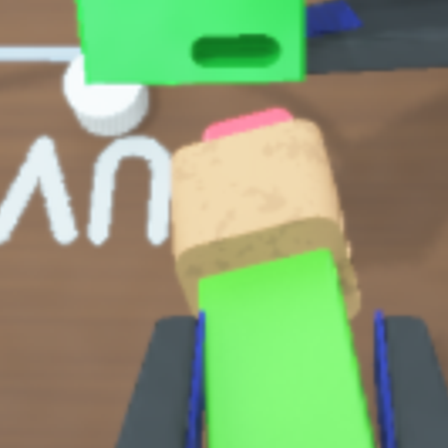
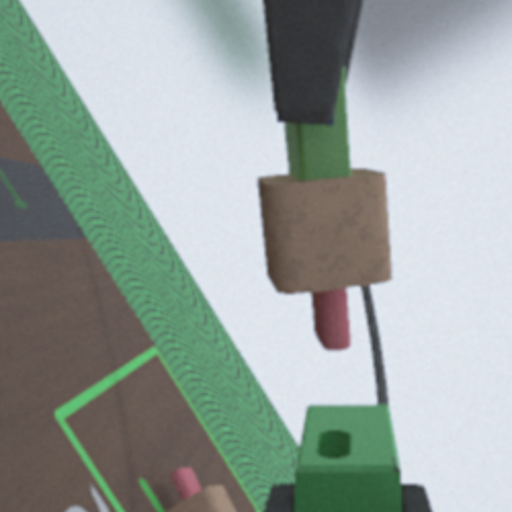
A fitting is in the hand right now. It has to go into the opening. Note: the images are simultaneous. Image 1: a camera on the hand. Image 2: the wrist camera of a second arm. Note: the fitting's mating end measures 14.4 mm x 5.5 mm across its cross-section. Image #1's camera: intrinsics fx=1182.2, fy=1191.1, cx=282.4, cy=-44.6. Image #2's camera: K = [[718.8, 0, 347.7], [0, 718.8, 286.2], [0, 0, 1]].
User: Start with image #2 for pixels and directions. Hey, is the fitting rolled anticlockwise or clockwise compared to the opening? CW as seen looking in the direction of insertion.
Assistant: anticlockwise
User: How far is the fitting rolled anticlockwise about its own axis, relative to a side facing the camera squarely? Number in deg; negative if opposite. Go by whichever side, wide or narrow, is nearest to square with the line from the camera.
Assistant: 10.0
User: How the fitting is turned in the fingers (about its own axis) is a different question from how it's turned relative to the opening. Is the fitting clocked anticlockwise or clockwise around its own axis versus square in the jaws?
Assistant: anticlockwise
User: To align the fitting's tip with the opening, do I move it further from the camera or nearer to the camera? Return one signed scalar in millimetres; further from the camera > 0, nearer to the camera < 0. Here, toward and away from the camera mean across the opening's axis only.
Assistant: 2.1
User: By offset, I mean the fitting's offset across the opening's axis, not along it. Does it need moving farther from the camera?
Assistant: Yes.
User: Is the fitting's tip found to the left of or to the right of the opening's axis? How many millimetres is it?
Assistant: 0.3 mm left
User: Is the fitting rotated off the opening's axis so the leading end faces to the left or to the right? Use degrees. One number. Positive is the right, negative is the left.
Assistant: 4.4
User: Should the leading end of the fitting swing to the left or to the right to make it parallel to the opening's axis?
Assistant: left
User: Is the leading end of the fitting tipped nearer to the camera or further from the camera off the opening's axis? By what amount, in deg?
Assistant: 5.0° further
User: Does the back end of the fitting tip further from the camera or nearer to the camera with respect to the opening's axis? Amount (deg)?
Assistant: 5.0° nearer
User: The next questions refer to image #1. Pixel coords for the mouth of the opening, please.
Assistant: (235, 51)
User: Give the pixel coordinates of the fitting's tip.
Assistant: (248, 128)
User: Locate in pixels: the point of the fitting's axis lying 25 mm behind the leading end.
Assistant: (265, 249)
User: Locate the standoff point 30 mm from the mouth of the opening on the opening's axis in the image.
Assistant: (234, 162)
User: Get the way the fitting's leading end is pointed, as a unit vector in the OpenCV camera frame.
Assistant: [-0.12, -0.54, 0.84]
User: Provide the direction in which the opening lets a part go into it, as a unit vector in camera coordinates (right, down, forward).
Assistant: [-0.03, -0.47, 0.88]
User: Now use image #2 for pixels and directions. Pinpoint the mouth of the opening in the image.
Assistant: (334, 443)
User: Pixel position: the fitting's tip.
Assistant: (332, 340)
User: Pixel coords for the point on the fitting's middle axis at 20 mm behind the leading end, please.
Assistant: (323, 237)
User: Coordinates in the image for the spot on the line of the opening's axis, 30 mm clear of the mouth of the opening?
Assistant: (333, 294)
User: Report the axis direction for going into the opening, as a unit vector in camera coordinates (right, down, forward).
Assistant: [0.00, 0.99, 0.15]
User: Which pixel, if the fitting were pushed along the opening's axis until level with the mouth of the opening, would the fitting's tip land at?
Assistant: (332, 447)
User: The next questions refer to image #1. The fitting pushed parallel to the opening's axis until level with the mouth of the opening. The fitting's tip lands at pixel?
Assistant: (248, 52)
